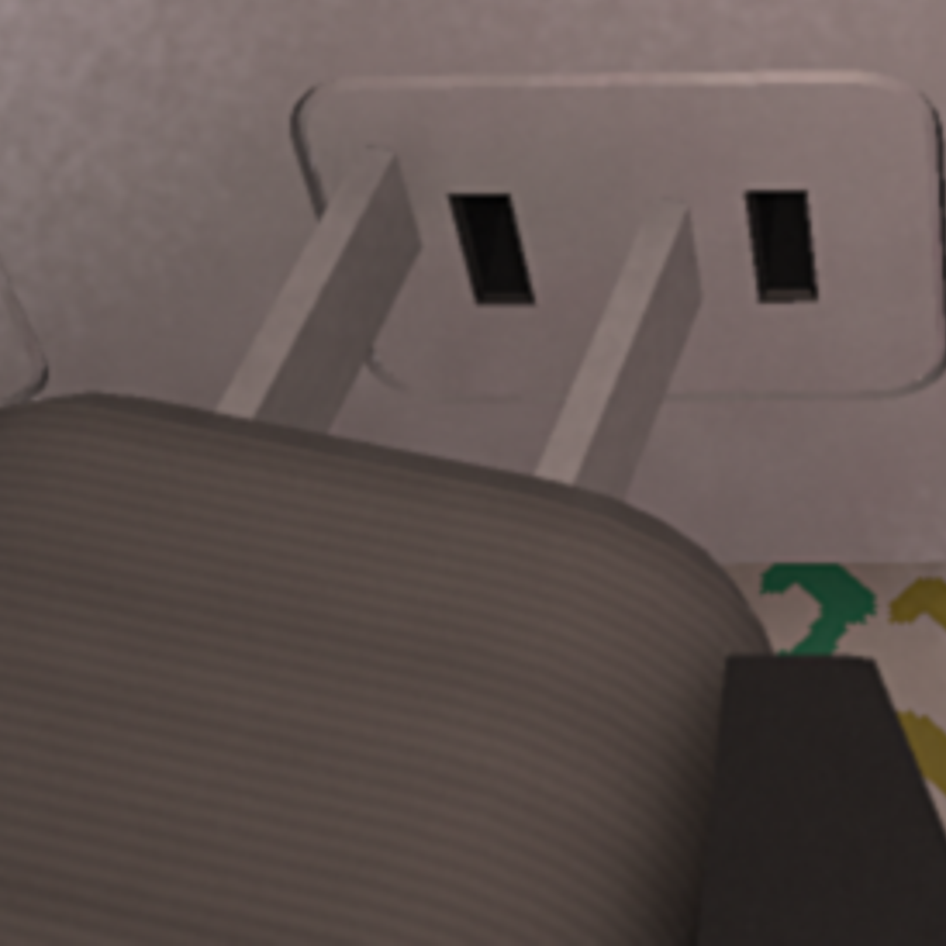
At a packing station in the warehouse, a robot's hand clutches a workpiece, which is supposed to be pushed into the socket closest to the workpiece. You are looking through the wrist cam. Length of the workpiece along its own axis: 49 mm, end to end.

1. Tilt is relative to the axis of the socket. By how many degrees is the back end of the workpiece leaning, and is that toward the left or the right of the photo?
12°, toward the left.

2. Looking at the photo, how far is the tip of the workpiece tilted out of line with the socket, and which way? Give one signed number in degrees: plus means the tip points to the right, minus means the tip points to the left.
12°

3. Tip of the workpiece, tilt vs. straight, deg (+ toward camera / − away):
5°

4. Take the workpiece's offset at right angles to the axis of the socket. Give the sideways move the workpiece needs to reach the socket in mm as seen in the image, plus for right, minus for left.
+4 mm

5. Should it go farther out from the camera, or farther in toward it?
Farther out from the camera, 3 mm.

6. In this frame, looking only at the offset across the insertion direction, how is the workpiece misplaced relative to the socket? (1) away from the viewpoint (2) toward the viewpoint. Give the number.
2

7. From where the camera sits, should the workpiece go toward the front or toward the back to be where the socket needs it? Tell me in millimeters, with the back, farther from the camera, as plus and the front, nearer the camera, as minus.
+3 mm
